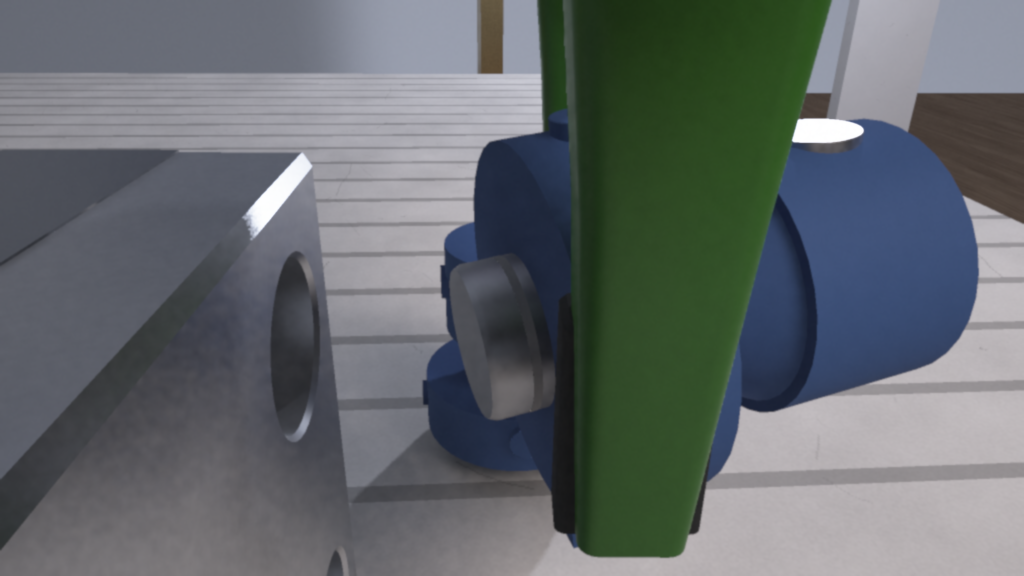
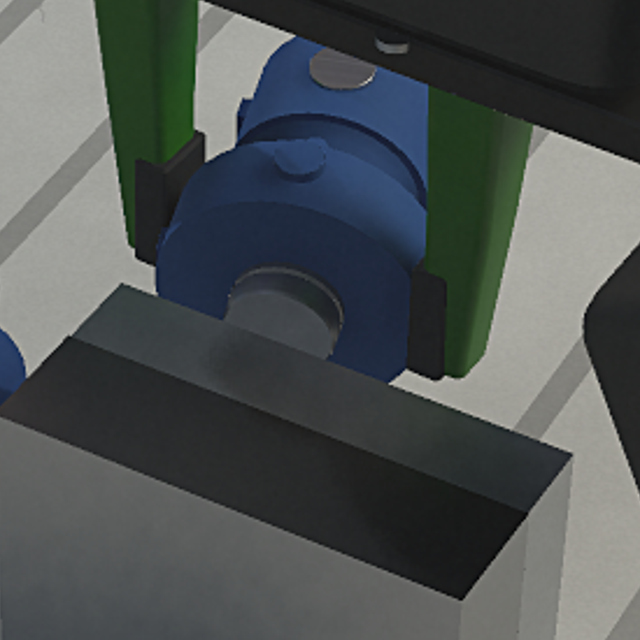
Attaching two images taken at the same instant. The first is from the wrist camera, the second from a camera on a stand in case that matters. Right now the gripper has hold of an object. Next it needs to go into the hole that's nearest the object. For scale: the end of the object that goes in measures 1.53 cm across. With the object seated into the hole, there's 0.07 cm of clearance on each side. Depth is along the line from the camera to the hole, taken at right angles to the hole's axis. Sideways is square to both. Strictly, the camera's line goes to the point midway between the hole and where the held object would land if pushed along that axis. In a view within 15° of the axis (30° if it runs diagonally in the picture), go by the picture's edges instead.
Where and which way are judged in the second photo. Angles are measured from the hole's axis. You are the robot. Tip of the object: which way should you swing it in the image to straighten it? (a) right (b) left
b
